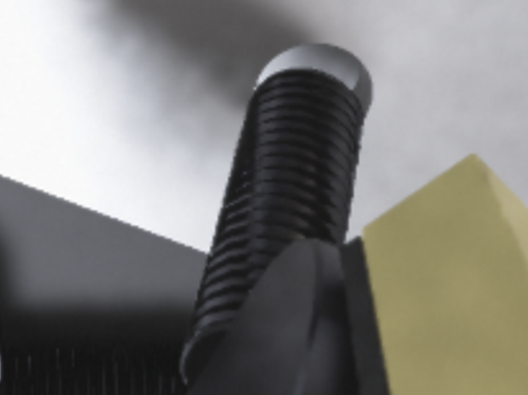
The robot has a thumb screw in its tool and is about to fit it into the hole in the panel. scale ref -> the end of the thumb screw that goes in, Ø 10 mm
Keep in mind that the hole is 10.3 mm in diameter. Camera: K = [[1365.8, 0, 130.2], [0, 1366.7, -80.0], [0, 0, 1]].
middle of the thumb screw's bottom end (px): (306, 112)
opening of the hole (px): (313, 95)
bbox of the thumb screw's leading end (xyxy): [250, 66, 362, 157]
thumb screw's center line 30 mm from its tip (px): (250, 376)
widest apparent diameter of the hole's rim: 119 px
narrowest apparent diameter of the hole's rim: 102 px
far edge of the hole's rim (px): (327, 144)
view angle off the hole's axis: 31 degrees
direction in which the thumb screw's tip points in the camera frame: [0.23, -0.47, 0.85]
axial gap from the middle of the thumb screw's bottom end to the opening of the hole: 2 mm
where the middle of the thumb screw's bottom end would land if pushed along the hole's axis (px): (303, 102)

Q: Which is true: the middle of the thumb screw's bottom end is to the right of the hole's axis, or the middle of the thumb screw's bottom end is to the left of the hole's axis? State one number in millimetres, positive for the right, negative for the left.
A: -1

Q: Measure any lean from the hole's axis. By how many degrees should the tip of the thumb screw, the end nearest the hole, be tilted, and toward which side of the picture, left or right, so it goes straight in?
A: 16° to the left

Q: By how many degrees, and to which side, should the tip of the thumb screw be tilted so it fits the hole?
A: 16° to the left

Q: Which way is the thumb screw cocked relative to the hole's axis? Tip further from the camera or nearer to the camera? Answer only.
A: nearer

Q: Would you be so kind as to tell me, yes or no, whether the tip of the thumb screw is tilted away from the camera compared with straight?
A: No
